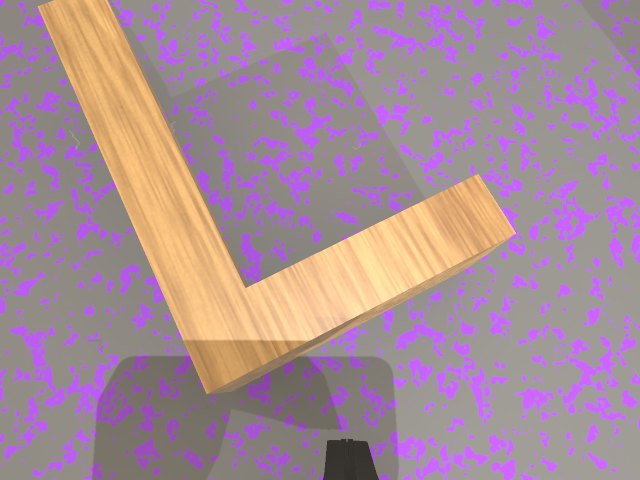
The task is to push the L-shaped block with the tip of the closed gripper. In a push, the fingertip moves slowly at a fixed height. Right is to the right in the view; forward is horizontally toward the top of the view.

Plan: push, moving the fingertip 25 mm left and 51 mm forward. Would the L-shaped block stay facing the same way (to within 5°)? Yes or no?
Yes

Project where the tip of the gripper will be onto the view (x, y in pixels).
(251, 245)

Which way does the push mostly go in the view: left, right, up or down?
up

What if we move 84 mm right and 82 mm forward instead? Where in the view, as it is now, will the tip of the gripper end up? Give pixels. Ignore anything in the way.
(631, 144)

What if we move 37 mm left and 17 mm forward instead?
(196, 377)

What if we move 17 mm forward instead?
(345, 376)
